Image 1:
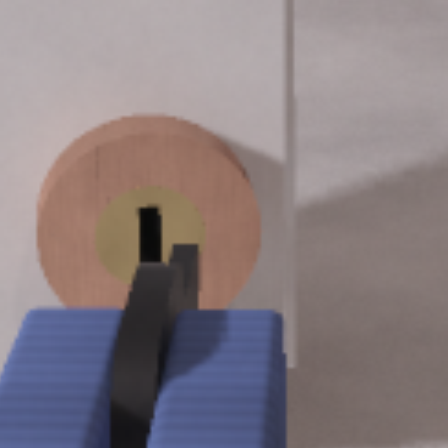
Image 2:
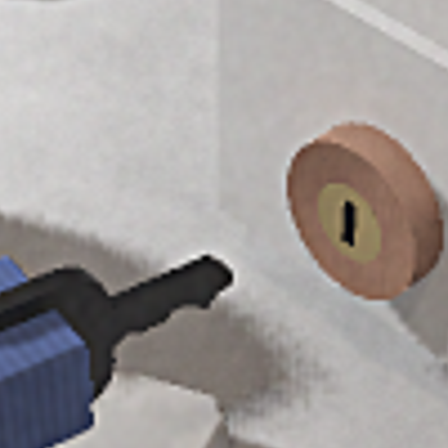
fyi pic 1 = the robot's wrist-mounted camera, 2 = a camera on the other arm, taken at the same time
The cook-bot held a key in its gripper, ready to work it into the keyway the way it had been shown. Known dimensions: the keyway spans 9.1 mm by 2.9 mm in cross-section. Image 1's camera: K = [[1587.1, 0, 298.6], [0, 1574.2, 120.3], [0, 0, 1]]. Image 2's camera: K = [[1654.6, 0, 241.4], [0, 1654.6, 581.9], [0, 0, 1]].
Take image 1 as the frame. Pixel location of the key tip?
(188, 268)
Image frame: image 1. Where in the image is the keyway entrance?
(150, 237)
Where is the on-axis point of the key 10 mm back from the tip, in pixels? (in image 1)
(180, 307)
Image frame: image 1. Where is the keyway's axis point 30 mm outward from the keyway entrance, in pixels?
(168, 341)
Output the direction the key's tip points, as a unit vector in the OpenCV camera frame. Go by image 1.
[0.02, -0.33, 0.94]
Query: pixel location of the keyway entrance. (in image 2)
(349, 223)
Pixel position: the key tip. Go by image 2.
(228, 273)
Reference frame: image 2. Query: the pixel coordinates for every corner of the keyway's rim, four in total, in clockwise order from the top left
(344, 198), (357, 206), (353, 247), (341, 239)
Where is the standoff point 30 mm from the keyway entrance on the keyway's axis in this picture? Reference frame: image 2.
(224, 307)
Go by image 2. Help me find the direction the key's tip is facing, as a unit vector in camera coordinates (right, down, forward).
[0.83, -0.43, 0.36]
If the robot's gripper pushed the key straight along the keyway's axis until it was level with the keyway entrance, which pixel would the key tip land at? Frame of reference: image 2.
(363, 183)
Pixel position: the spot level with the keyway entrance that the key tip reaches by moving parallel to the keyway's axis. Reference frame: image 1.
(166, 168)
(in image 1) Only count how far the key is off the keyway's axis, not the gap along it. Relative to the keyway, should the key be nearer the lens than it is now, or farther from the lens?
Farther
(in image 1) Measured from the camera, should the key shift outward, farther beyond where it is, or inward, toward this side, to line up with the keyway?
Outward
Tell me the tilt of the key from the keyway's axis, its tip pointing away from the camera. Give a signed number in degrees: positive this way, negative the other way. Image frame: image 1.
2
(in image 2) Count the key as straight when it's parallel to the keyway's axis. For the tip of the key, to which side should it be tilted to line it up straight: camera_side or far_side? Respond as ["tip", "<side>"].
["tip", "far_side"]
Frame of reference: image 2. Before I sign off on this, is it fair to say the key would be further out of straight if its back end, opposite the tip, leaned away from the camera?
Yes
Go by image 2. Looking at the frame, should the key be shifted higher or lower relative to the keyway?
Lower
